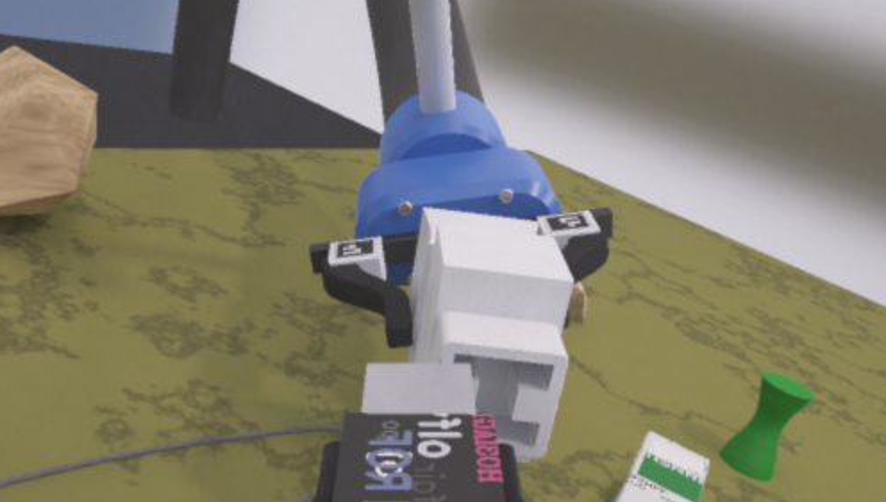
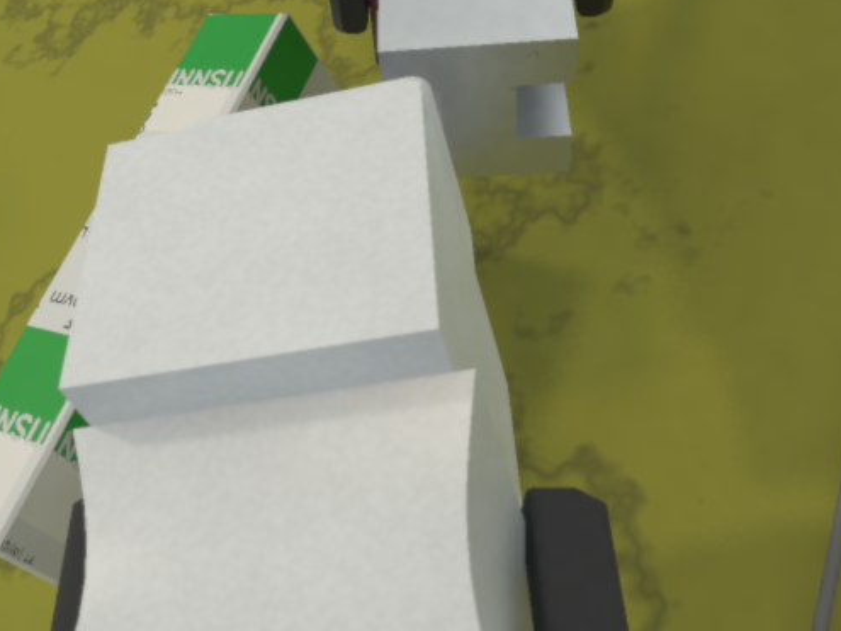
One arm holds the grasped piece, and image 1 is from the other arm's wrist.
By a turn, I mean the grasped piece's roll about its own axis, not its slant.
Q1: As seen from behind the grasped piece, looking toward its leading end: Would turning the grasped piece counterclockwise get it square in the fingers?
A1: no
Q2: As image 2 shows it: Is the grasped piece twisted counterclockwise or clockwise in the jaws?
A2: counterclockwise
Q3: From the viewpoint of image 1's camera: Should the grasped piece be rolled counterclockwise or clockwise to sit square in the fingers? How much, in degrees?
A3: counterclockwise, 15°
